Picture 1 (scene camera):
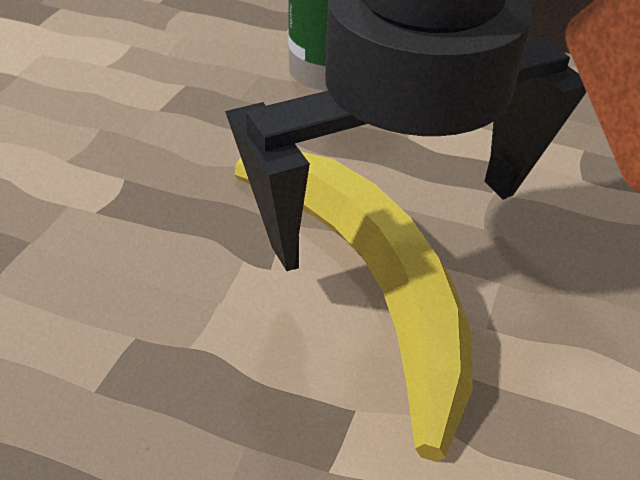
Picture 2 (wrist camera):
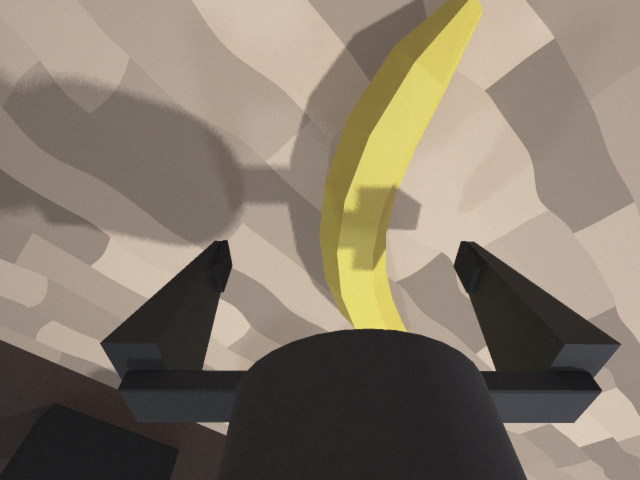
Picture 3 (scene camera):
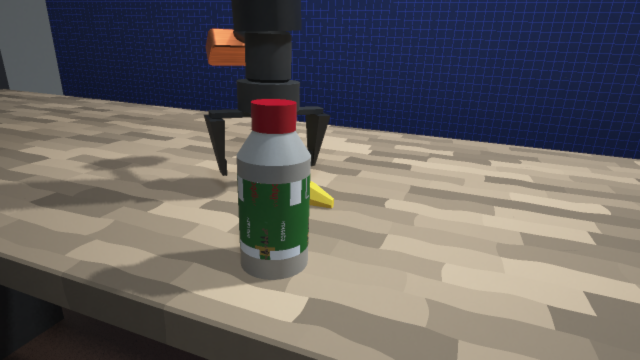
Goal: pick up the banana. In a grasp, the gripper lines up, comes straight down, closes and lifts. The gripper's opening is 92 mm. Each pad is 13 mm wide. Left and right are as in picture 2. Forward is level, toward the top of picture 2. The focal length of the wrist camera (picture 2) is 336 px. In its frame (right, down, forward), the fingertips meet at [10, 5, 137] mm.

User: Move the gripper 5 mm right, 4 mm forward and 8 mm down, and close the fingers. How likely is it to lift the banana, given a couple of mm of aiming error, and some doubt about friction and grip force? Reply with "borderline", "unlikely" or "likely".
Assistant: borderline
